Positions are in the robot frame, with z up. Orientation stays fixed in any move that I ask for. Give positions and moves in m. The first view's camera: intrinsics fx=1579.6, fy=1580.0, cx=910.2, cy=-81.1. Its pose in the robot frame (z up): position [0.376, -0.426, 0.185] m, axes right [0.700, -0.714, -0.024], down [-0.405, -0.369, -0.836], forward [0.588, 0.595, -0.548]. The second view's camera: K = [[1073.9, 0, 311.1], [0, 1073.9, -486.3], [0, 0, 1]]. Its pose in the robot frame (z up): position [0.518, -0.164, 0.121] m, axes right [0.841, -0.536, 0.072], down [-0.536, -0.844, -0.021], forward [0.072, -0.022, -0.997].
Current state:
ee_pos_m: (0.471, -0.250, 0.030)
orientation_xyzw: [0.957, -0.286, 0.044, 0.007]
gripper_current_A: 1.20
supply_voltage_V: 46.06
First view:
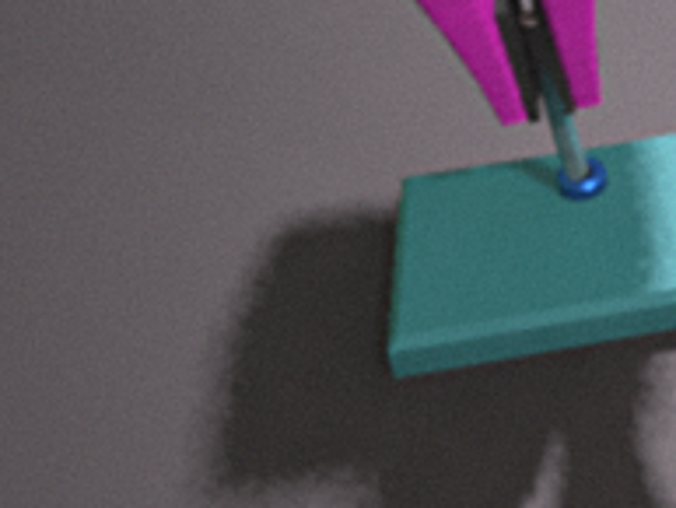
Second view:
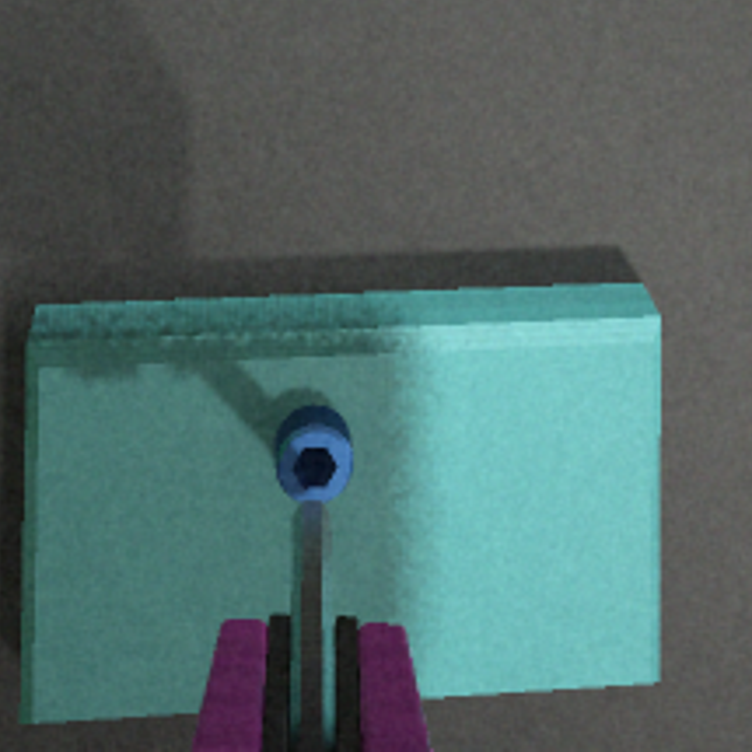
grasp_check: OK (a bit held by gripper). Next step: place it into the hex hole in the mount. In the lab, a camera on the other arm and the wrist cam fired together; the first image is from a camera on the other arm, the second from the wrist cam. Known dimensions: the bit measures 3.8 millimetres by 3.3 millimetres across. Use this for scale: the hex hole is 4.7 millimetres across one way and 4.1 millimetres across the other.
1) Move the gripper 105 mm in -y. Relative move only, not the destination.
(0.000, -0.105, 0.000)
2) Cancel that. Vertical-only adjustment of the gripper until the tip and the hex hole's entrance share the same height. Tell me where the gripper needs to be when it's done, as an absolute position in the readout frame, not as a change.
(0.471, -0.250, 0.028)
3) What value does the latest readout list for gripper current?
1.20 A
